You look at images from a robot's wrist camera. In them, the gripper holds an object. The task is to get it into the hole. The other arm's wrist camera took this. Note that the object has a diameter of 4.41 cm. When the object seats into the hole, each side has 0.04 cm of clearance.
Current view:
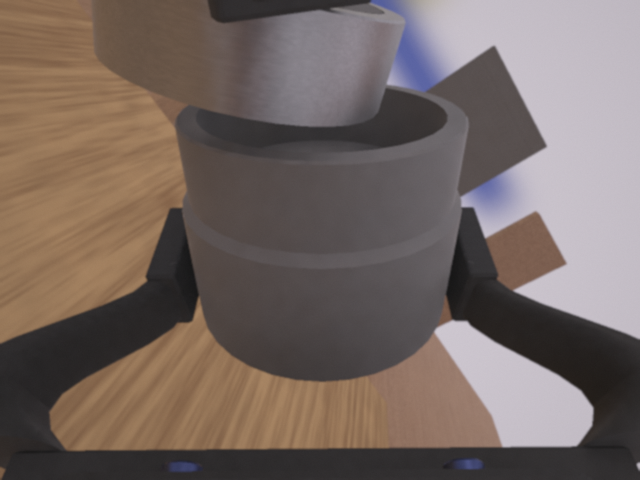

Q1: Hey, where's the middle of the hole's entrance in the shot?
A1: [322, 109]

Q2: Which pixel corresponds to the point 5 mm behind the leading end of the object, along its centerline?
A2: [252, 39]

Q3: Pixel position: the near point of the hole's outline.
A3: [334, 152]

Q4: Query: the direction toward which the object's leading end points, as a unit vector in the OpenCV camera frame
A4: [-0.24, 0.81, 0.54]

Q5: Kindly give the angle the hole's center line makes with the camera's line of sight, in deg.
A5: 75°

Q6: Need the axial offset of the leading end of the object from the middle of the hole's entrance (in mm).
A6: 7.5 mm

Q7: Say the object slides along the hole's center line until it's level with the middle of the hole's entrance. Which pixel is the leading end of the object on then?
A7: [252, 118]

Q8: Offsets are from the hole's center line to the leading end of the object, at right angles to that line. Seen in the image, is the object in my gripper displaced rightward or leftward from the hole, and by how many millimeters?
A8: Leftward, 12.3 mm

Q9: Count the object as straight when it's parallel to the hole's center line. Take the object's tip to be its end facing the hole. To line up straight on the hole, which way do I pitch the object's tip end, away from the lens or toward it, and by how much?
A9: Toward the lens, 3°

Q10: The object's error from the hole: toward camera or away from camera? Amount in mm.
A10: Toward camera, 4.6 mm.

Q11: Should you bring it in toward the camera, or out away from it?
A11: Out away from it

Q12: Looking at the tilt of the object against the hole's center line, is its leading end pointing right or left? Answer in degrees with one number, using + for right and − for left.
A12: -13

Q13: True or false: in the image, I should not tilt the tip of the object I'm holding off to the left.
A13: True

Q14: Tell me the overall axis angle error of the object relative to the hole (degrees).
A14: 14°
